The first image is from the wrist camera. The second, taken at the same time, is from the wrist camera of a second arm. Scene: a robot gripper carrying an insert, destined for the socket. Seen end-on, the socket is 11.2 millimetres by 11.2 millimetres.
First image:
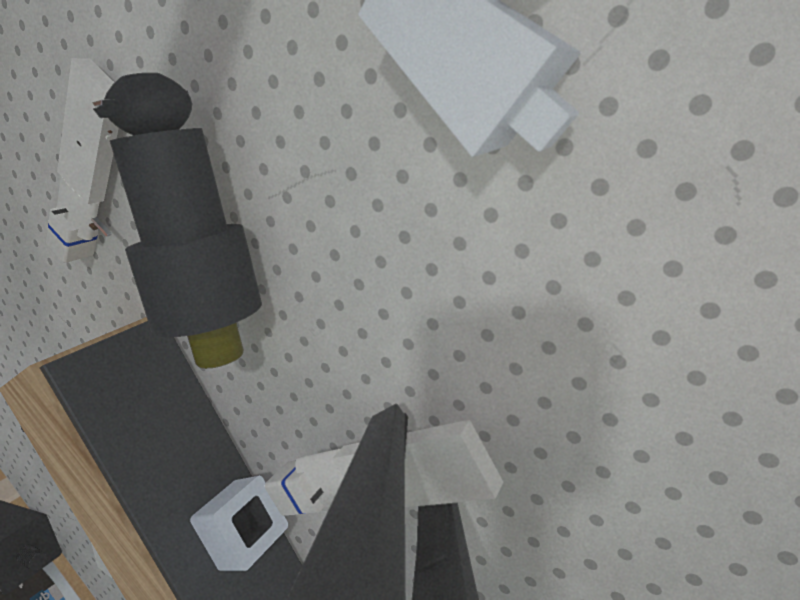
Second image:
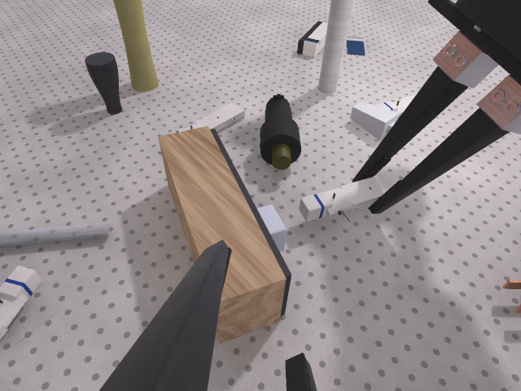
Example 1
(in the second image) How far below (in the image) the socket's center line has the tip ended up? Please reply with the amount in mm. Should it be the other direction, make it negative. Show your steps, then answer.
Tip at (303, 210), socket at (277, 227)
Gap along the axis ≈ 20.2 mm
Pushed straight in, it lands at (271, 219)
Its miss has a component of 9.4 px toward the top of the picture
Scale that way ≈ 1.8 px/mm
Offset = 9.4 / 1.8 = 5.2 mm
Final answer: -5.2
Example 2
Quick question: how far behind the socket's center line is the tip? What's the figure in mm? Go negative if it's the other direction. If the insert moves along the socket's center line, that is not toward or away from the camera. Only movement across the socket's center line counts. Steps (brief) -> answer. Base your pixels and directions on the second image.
The second image: tip at (303, 210), socket at (277, 227)
The first image: tip at (285, 488), socket at (252, 521)
Let g be the gap along the axis, d the offset away from the second image's camera, and s the offset downward in the second image
s ≈ -5.2 mm
In the second image it looks 17.3 mm out along the axis: 0.95 g - 0.3 d = 17.3
In the first image it looks -7.7 mm across the axis (down is positive): -0.95 d + 0.32 s = -7.7
Solving: g = 20.2 mm, d = 6.4 mm
Final answer: 6.4
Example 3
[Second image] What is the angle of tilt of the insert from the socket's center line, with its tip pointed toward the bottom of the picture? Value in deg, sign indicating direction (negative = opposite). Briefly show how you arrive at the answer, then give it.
Tip at (303, 210)
50 mm back along its center line: (376, 189)
If it were straight, that would be at (376, 188)
The difference has a component of 0.1 px toward the bottom of the picture
At about 1.63 px/mm, that's 0.1 / 1.63 = 0.1 mm
Its rear end leans asin(0.1 / 50) = 0° that way
Final answer: 0
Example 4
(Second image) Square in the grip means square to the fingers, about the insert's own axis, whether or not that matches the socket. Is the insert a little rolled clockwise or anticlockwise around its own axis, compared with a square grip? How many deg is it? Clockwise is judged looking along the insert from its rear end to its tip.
clockwise, 8 degrees
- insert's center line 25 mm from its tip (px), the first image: (344, 479)
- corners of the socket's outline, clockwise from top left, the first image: (229, 518), (257, 493), (274, 523), (248, 550)
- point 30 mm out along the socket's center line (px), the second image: (325, 213)
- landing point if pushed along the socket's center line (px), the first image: (245, 494)
